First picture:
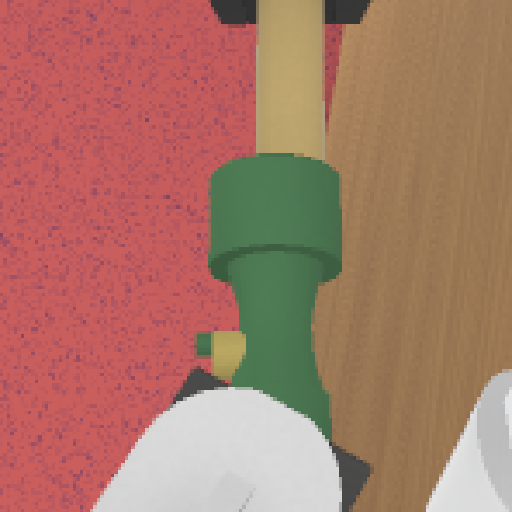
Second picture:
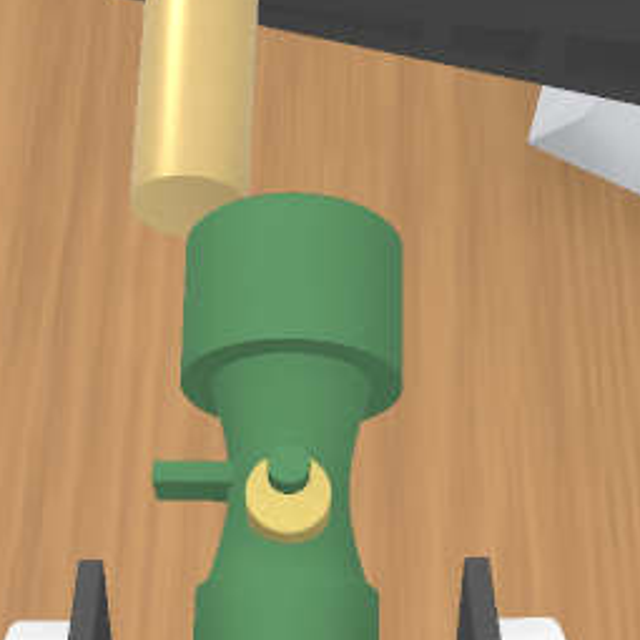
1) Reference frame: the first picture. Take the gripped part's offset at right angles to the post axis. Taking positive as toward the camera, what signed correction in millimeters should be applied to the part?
-7.7 mm
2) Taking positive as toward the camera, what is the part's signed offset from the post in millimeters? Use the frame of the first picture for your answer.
+7.7 mm
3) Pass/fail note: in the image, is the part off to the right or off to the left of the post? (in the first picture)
Off to the left
